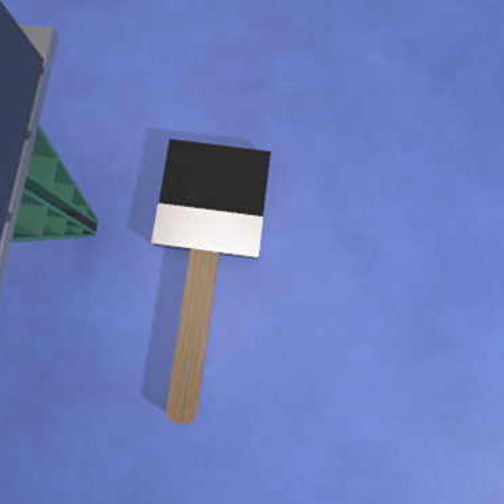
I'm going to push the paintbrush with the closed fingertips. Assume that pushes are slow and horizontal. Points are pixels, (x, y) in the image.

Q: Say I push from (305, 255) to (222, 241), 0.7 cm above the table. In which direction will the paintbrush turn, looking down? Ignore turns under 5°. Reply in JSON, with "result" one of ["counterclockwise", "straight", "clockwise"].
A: {"result": "straight"}
